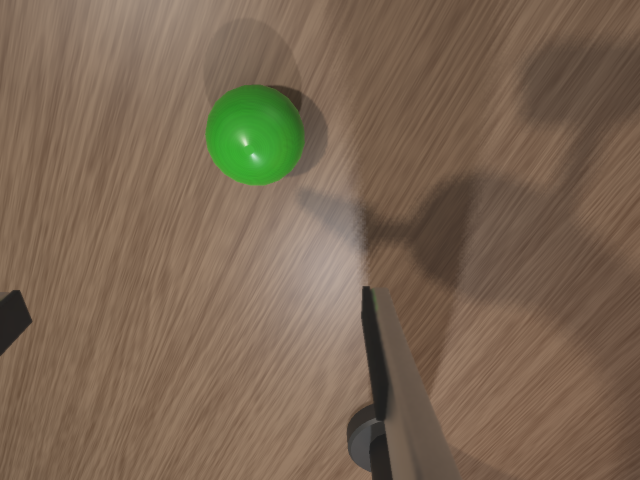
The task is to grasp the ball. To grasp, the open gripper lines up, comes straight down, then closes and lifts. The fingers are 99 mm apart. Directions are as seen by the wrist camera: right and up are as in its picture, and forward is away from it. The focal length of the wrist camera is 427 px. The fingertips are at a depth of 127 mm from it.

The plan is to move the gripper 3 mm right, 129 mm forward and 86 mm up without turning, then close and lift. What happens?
It's held firmly, and lifts cleanly.

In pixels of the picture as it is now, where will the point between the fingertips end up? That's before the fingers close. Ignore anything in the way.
[262, 127]
